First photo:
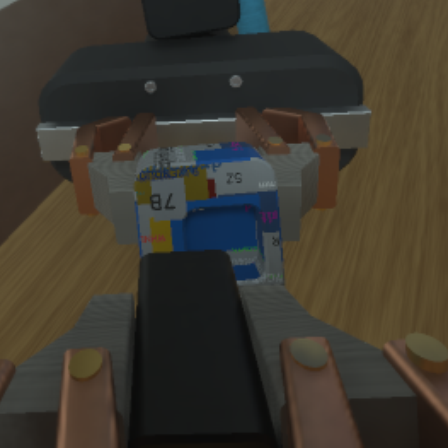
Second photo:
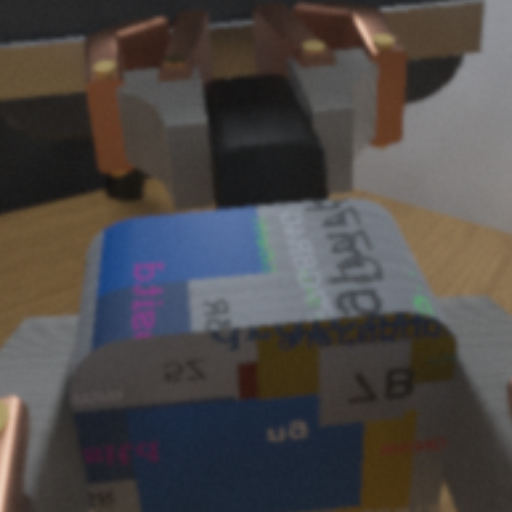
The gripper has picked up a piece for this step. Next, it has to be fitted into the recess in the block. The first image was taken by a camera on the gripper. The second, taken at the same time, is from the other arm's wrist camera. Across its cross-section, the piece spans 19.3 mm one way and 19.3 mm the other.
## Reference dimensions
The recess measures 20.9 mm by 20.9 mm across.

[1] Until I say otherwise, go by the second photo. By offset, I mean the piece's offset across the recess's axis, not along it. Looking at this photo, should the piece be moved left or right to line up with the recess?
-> It should be moved left.
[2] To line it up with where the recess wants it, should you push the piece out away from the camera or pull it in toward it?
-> Push out
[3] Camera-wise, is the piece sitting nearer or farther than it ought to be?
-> nearer
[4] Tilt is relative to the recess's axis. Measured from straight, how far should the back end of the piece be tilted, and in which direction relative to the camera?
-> 10°, toward the camera
